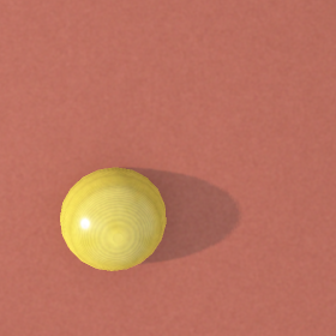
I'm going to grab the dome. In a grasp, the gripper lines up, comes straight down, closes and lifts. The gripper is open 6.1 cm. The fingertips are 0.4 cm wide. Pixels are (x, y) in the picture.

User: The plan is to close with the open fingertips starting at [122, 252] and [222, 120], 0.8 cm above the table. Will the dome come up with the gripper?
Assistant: No.
